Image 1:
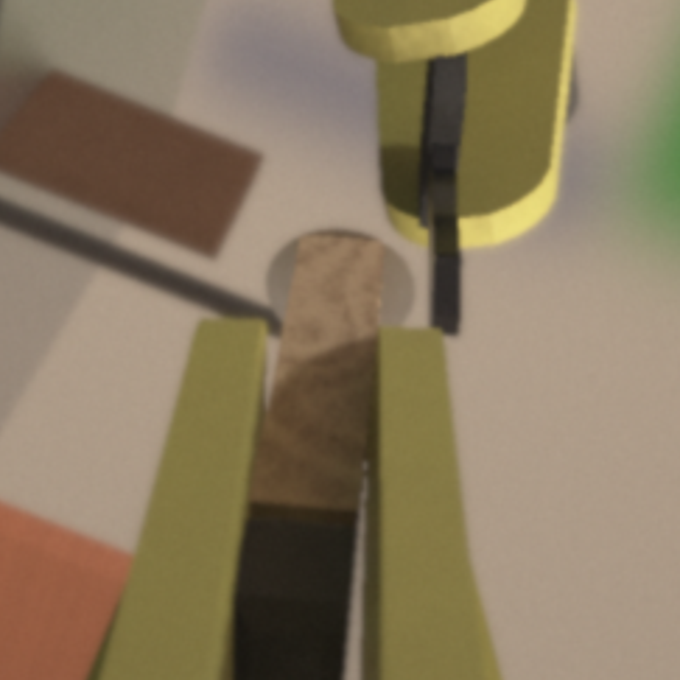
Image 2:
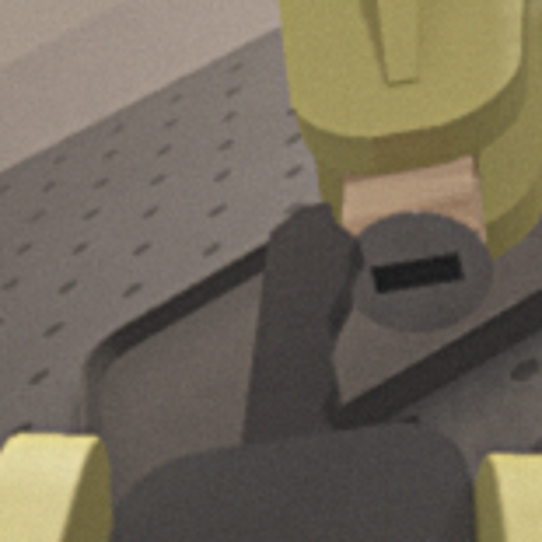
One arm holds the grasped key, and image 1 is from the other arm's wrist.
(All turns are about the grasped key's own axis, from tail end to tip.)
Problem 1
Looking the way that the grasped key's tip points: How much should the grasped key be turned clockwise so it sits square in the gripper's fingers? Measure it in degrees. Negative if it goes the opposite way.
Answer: 15.9
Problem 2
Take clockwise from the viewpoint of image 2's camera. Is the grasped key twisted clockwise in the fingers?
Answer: No
